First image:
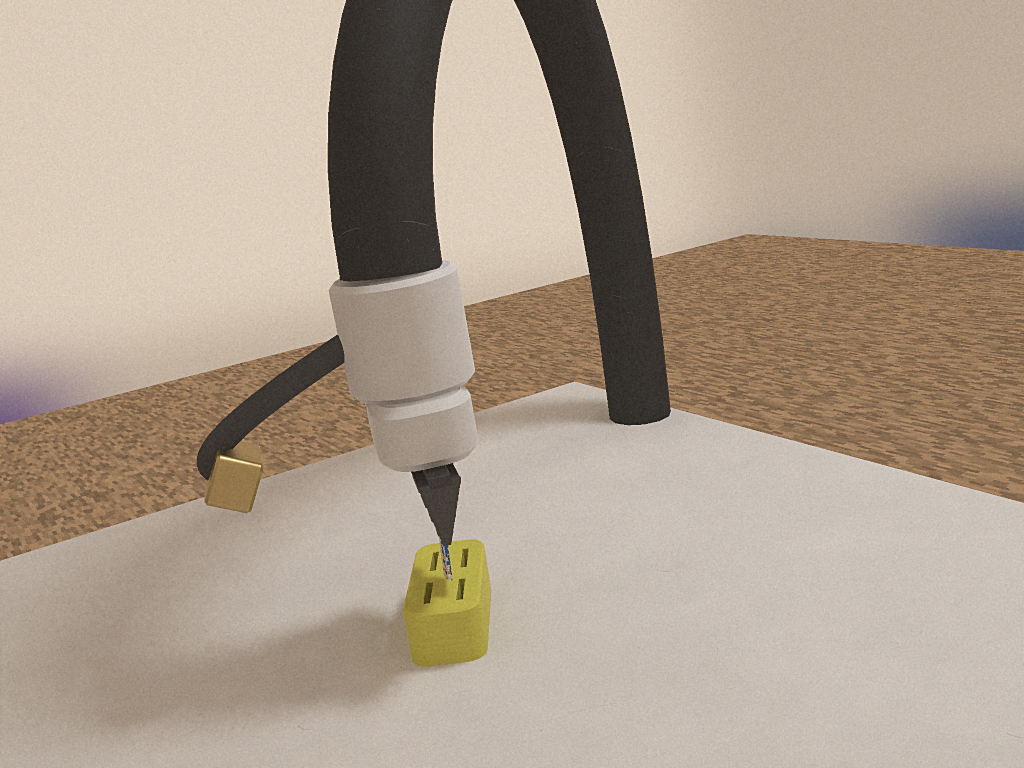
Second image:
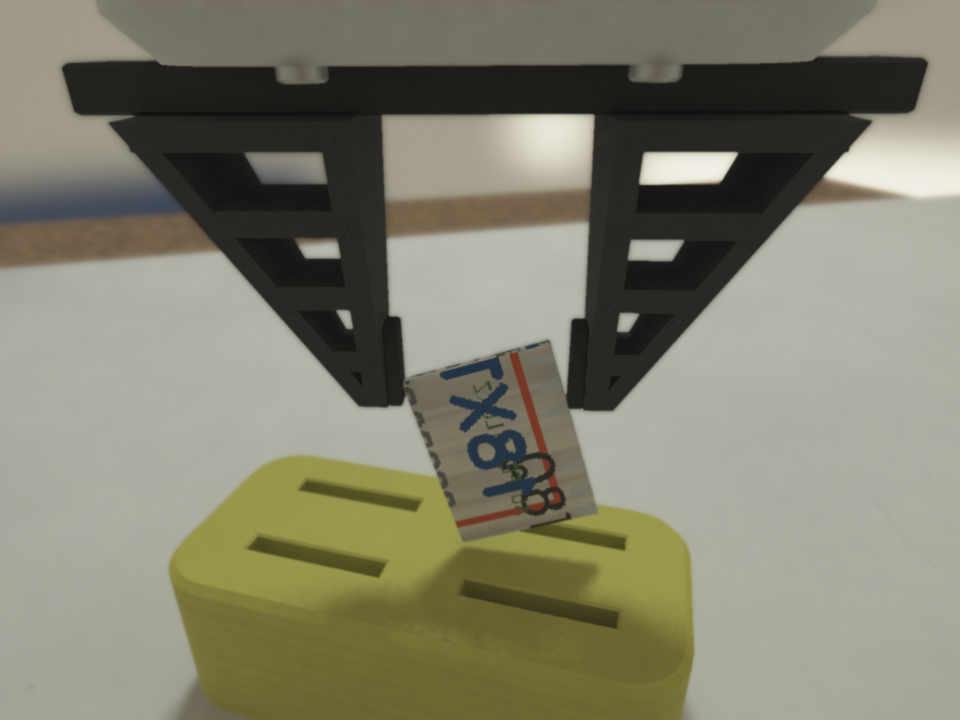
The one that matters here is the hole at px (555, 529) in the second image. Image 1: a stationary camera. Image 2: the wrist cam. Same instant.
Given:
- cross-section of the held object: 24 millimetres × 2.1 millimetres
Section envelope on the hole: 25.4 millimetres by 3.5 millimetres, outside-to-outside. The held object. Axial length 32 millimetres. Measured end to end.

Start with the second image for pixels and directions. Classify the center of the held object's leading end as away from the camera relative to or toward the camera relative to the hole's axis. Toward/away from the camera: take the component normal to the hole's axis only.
Toward

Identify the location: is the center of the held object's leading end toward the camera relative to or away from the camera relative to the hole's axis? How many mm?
Toward, 5.6 mm

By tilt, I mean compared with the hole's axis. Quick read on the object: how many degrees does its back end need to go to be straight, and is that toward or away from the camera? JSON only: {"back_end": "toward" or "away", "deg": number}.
{"back_end": "toward", "deg": 2.0}

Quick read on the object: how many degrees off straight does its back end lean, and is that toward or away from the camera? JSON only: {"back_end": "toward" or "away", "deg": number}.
{"back_end": "away", "deg": 2.0}

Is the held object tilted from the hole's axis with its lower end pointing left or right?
Right

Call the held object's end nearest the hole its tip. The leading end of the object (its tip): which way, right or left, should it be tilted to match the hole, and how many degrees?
Left, 17.5°

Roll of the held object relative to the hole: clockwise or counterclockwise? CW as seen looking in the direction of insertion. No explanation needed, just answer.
Counterclockwise

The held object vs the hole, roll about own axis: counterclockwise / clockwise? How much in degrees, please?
Counterclockwise, 13.0°
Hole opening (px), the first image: (460, 588)
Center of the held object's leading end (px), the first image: (448, 577)
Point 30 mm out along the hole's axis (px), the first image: (452, 537)
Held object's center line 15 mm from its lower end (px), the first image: (444, 550)
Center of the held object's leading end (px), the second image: (529, 525)
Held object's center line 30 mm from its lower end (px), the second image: (478, 372)
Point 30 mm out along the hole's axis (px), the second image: (565, 385)
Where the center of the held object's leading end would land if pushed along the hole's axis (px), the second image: (528, 548)
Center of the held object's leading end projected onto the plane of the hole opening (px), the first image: (449, 586)
